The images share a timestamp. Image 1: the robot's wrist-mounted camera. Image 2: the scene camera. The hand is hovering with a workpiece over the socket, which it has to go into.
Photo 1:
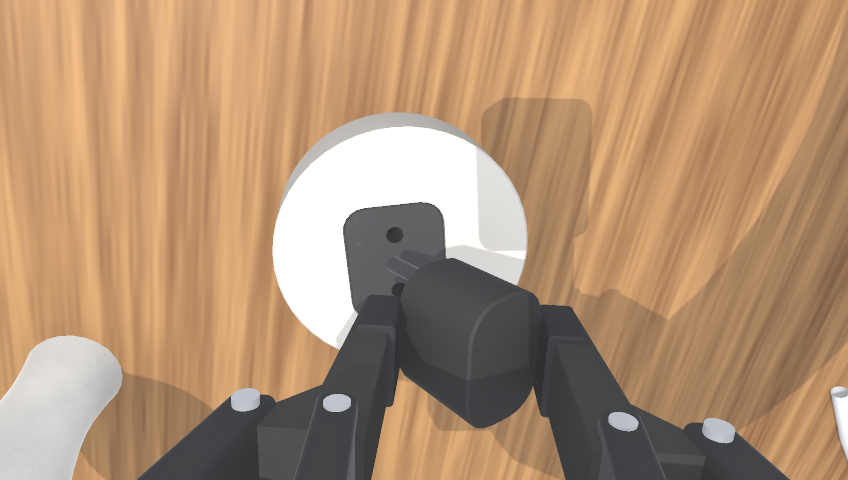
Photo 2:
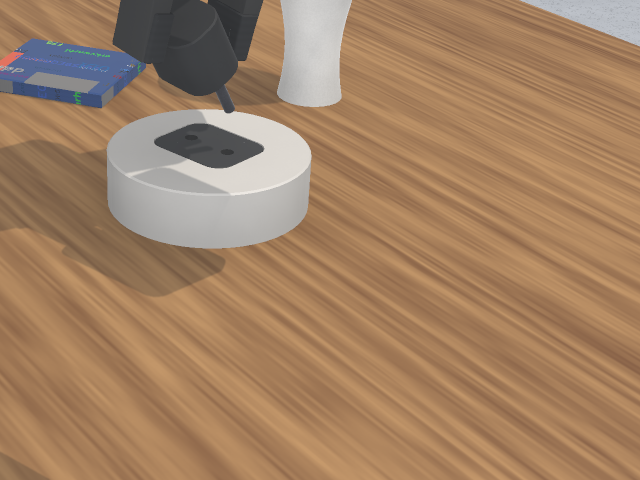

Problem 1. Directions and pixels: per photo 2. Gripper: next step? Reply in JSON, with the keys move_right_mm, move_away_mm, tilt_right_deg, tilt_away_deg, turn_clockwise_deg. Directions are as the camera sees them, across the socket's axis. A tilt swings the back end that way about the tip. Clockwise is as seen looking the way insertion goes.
{"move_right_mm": -1.2, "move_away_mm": -3.5, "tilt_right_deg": 19, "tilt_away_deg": 24, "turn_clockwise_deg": -6}
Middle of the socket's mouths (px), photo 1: [397, 263]
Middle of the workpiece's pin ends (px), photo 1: [391, 294]
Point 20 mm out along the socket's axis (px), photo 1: [404, 293]
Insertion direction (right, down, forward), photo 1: [-0.14, -0.39, 0.91]
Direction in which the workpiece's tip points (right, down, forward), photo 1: [-0.62, -0.27, 0.73]
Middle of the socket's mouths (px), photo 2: [209, 144]
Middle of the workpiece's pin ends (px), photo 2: [213, 101]
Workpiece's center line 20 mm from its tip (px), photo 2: [196, 65]
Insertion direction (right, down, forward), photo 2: [-0.07, 0.87, 0.48]
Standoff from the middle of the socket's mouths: 17.0 mm
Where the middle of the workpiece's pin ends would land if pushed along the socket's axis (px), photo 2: [212, 141]
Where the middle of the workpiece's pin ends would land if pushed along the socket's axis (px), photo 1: [386, 268]
